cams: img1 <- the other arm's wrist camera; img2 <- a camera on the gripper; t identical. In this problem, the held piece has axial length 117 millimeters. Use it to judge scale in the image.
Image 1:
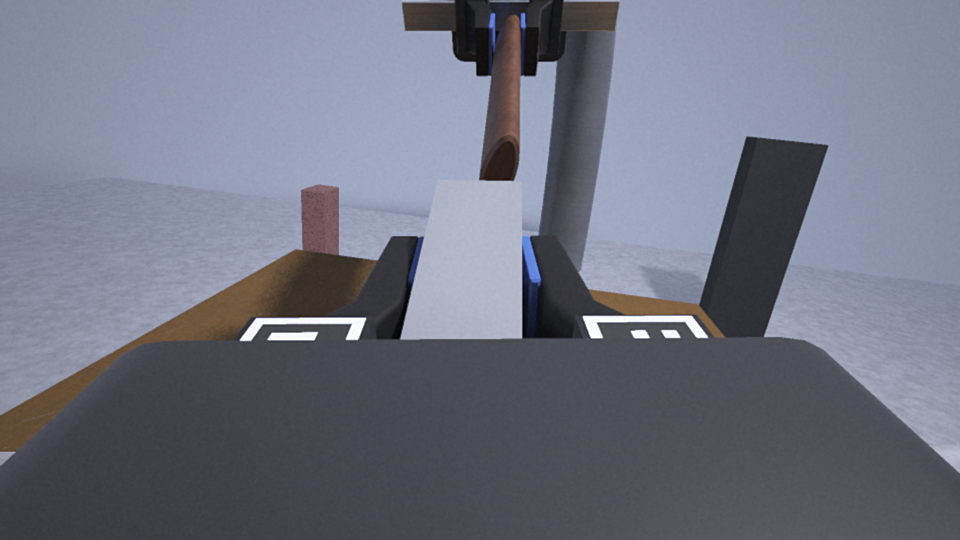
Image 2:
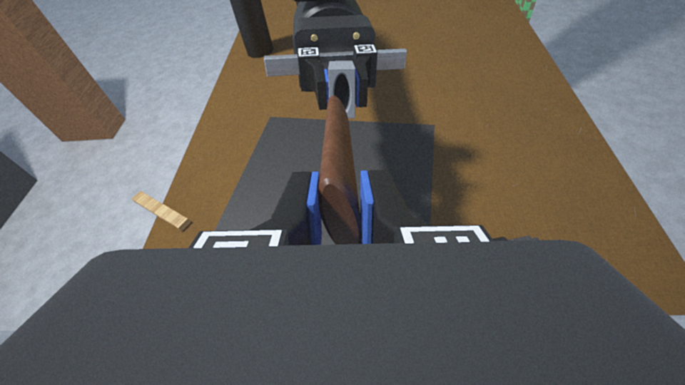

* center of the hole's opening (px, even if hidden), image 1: (481, 240)
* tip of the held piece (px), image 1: (498, 175)
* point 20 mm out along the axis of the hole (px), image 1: (485, 191)
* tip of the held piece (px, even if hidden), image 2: (338, 117)
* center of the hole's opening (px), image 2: (342, 94)
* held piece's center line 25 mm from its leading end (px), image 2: (338, 128)
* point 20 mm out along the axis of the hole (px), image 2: (342, 100)
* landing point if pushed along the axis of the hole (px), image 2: (338, 103)
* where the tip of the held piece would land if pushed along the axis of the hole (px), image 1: (492, 259)

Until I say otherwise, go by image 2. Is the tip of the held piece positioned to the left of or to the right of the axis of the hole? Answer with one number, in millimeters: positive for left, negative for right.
2.6

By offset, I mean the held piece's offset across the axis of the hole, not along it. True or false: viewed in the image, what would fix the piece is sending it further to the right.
True

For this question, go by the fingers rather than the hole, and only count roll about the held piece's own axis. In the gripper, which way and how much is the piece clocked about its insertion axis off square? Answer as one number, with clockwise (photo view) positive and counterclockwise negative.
-16°

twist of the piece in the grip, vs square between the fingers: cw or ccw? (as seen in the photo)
ccw

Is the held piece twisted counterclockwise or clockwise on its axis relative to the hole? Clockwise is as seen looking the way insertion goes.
counterclockwise

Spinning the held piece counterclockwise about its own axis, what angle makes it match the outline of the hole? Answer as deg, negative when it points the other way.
-16

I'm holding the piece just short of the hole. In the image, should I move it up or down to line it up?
up

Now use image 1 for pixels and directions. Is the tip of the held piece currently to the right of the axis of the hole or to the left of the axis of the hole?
right
